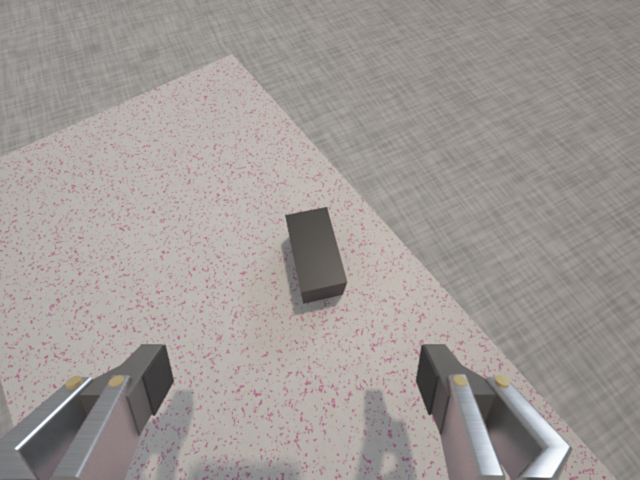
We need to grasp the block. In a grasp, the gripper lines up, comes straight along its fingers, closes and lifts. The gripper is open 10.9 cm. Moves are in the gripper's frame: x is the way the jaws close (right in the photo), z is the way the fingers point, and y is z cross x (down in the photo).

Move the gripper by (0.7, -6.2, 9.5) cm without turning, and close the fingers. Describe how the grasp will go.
The fingers miss it, and close on air.
